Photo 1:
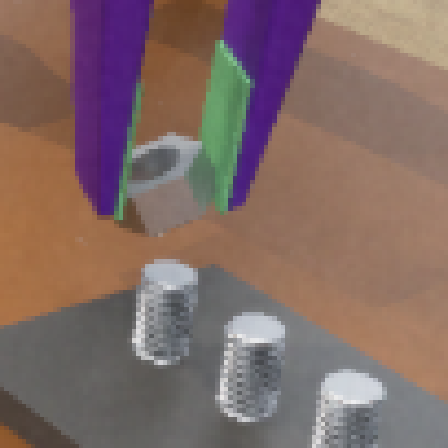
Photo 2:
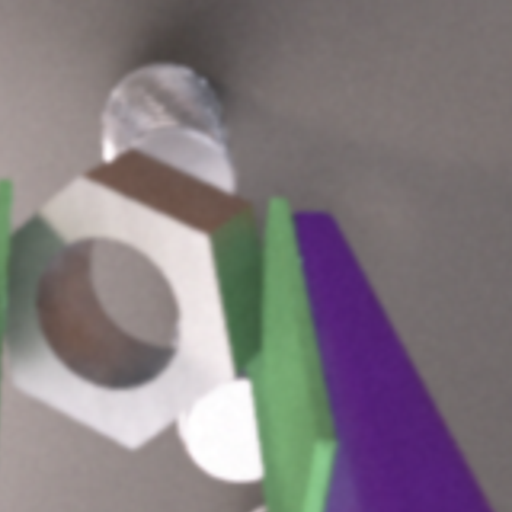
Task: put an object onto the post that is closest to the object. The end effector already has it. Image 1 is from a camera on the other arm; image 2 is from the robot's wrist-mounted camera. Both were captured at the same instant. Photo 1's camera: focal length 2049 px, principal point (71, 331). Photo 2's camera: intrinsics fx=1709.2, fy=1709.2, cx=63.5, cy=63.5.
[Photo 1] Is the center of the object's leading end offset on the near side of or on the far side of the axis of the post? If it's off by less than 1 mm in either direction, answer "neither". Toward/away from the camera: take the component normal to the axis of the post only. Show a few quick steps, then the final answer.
Photo 1: leading end at (169, 207), post at (169, 273)
Photo 2: leading end at (158, 275), post at (172, 188)
Let g be the gap along the axis, d the offset away from photo 1's camera, and s the offset to the right in photo 1
s ≈ -1.2 mm
In photo 1 it looks 10.9 mm out along the axis: 0.9 g + 0.45 d = 10.9
In photo 2 it looks 5.8 mm out along the axis: 0.4 g - 0.74 d + 0.54 s = 5.8
Solving: g = 13.0 mm, d = -1.7 mm
Answer: Near side
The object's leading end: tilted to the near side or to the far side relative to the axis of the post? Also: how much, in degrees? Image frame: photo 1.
Far side, 6°
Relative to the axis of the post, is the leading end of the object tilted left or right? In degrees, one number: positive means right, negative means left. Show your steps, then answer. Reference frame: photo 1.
Leading end at (169, 207)
10 mm back along its center line: (148, 157)
If it were straight, that would be at (175, 151)
The difference has a component of 27.1 px left
At about 6.12 px/mm, that's 27.1 / 6.12 = 4.4 mm
Its back end leans asin(4.4 / 10) = 26° that way, so its leading end points right
Answer: 26
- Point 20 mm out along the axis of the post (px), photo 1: (181, 165)
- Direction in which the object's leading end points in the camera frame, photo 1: [0.38, 0.78, 0.49]
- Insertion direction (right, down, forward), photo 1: [-0.08, 0.88, 0.47]
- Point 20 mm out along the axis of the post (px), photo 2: (191, 309)
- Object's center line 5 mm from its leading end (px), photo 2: (129, 297)
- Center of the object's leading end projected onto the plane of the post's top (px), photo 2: (149, 199)
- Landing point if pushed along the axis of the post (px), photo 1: (162, 276)
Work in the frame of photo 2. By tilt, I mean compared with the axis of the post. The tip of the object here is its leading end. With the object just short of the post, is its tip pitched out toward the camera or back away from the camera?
Back away from the camera
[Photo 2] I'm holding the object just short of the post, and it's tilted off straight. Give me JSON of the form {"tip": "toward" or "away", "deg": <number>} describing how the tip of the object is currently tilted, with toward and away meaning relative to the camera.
{"tip": "away", "deg": 11}
